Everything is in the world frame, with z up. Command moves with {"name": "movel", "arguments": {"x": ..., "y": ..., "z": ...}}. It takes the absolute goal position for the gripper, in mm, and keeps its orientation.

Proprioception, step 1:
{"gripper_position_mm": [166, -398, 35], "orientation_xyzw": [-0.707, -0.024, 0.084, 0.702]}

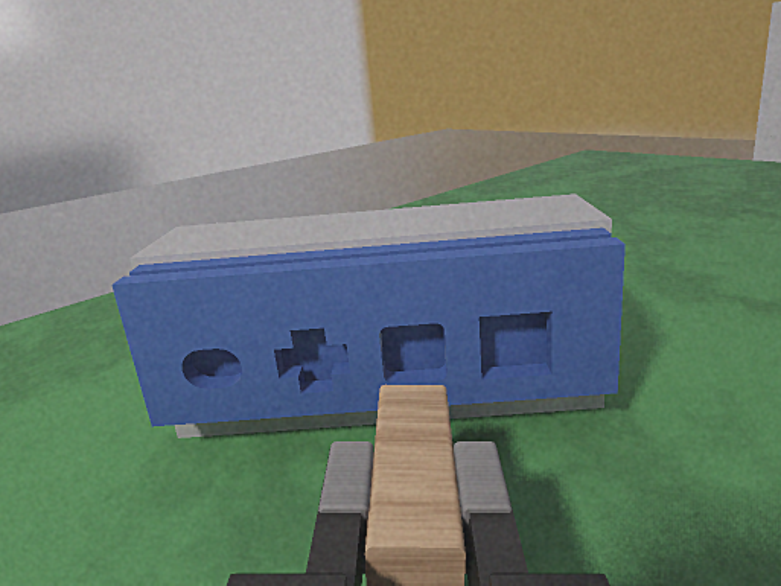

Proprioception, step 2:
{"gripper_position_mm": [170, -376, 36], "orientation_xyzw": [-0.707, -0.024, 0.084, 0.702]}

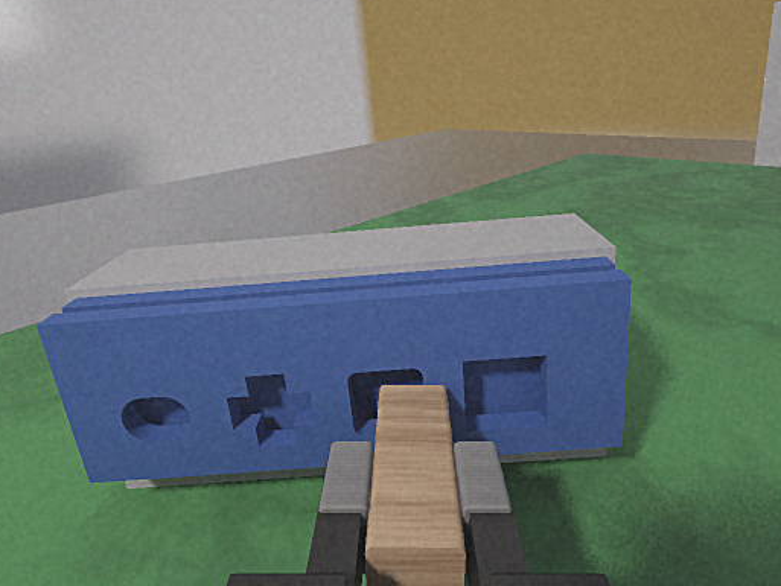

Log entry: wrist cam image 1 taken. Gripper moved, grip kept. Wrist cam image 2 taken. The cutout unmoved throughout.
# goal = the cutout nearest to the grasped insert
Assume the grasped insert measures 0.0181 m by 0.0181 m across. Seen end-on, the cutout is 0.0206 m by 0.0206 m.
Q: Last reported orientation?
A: [-0.707, -0.024, 0.084, 0.702]
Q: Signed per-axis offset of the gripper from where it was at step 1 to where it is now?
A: [4, 22, 1]
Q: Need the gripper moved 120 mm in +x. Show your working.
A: Now at [170, -376, 36]
Move by [120, 0, 0]
x: 170 + 120 = 290
y: -376 + 0 = -376
z: 36 + 0 = 36
Final answer: {"name": "movel", "arguments": {"x": 290, "y": -376, "z": 36}}
